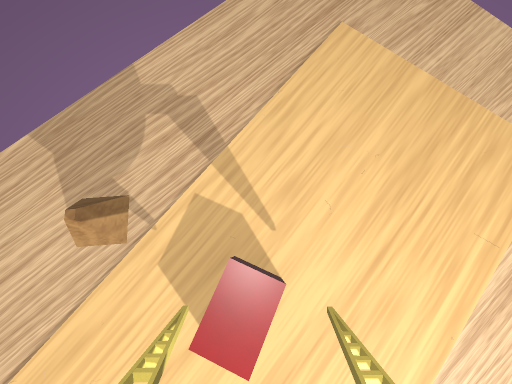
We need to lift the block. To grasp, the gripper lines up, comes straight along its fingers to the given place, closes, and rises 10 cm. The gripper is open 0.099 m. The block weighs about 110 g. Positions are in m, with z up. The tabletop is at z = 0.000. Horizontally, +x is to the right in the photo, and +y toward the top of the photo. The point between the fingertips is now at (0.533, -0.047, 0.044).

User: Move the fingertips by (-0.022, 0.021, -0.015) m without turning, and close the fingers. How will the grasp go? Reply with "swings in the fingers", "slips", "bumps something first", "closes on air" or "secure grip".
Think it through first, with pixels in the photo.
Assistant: Open fingertips: (168, 275) and (291, 276)
Their height above the table: 0.028 m
Way in: clear.
The fingers overlap it by 0.014 m from their tips.
Width at the pads: 0.048 m
Once gripped, the pads press on it about 5° from head-on.
Weight: about 110 g
Center of mass: (240, 308)
The pads can hold that.
Answer: secure grip
